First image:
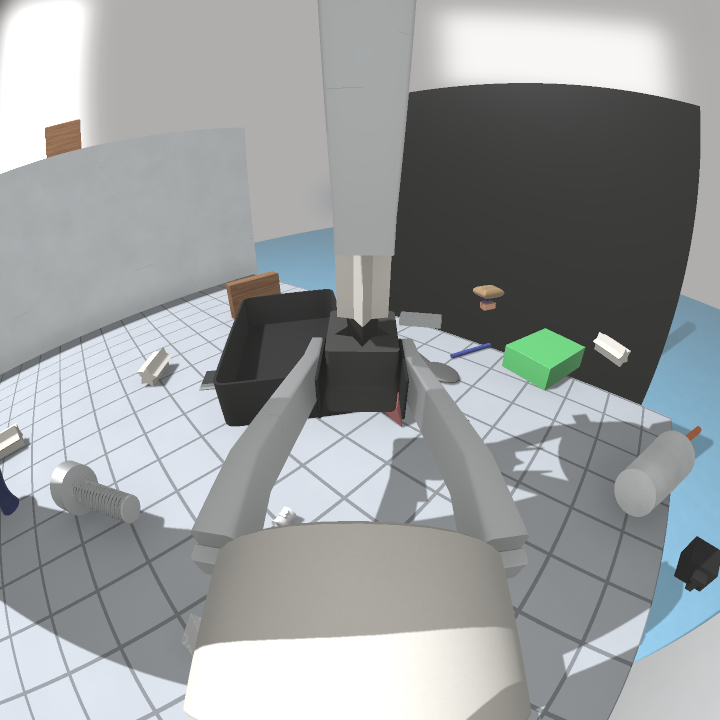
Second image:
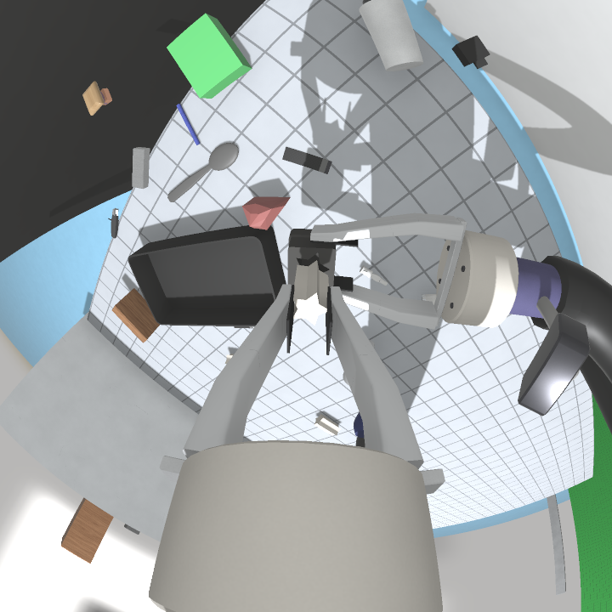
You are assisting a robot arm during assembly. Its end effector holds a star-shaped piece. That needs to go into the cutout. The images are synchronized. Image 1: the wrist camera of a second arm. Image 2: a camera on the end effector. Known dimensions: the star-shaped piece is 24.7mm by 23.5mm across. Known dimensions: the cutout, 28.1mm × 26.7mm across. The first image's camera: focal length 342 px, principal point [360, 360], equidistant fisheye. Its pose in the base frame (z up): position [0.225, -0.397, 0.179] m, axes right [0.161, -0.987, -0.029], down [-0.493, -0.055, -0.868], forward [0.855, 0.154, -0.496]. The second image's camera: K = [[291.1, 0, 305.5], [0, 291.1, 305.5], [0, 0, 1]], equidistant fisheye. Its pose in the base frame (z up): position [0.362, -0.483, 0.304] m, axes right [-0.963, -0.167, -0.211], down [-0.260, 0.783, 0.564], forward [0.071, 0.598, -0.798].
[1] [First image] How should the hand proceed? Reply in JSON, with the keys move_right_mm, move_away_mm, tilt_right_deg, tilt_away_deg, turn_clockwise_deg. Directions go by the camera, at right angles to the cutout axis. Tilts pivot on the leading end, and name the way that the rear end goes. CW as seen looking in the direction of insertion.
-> {"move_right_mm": 0.0, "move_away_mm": 0.0, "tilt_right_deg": 0, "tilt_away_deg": 0, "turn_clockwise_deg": 0}
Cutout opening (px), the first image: [362, 329]
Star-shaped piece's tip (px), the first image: [362, 312]
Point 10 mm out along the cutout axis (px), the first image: [362, 312]
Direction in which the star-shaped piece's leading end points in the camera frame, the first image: [0.00, 0.77, 0.64]
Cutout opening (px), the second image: [311, 268]
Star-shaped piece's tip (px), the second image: [311, 274]
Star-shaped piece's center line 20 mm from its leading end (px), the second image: [310, 287]
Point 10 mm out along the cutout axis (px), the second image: [311, 274]
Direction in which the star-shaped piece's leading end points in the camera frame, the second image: [0.04, -0.55, 0.83]
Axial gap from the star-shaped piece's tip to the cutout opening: 10.1 mm
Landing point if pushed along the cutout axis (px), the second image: [311, 268]
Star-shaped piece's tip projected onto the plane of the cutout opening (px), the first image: [362, 329]
